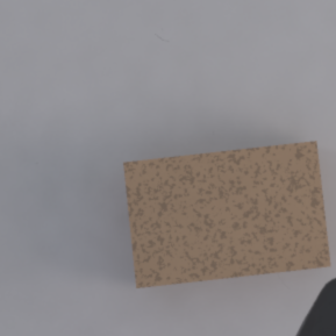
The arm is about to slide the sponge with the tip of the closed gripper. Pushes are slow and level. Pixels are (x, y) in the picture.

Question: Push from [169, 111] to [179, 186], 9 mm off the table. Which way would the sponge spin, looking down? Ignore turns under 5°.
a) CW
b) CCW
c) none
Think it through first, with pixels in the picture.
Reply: In the picture, it goes mostly down.
The center of mass is at [228, 215].
The push's line passes left of the center of mass.
Pushing down, left of the center of mass, turns it counterclockwise.
Answer: b
